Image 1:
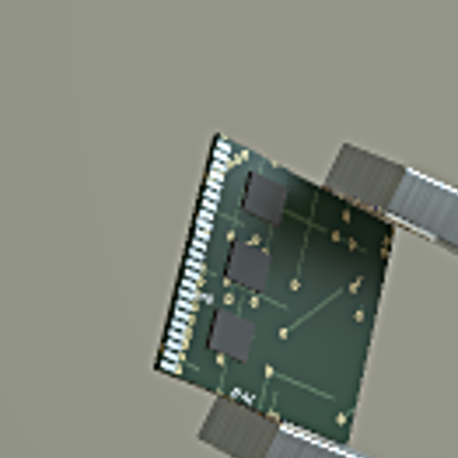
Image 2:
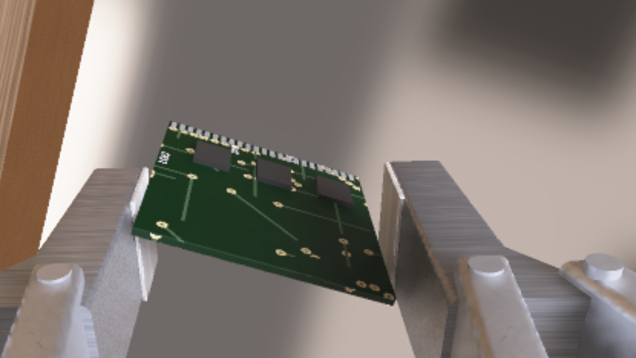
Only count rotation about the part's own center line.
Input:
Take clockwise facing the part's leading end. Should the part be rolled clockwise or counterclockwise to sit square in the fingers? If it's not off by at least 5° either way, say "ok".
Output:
clockwise

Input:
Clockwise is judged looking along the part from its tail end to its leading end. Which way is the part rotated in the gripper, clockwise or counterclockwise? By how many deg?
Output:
clockwise, 19°

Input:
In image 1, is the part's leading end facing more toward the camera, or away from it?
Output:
toward
